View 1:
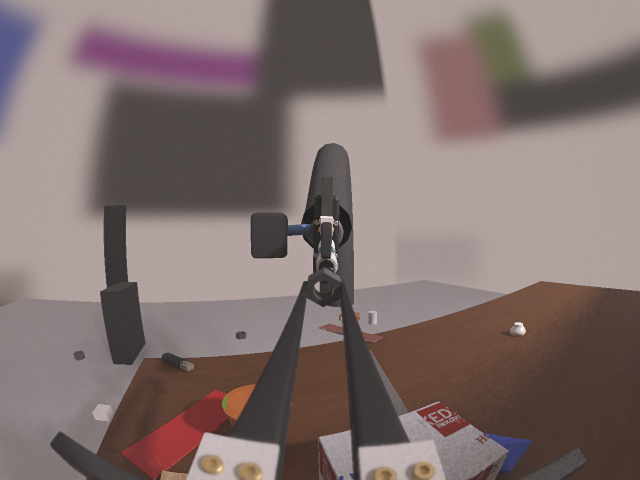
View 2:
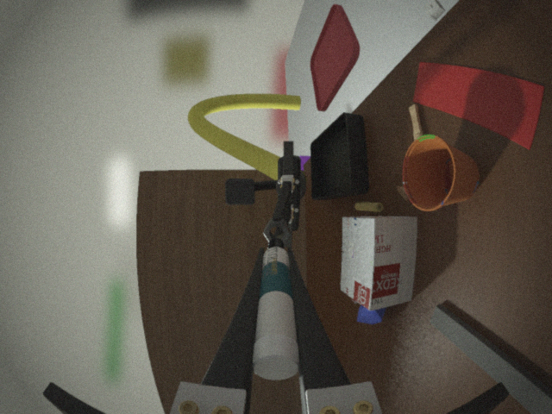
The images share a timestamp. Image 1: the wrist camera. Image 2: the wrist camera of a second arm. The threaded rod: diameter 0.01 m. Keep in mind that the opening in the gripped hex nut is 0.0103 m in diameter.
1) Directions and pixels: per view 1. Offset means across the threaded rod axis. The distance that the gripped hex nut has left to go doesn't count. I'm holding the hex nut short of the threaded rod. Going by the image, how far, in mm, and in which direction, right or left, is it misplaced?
1 mm, left
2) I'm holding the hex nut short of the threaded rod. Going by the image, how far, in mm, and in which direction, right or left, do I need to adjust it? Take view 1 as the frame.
1 mm, right
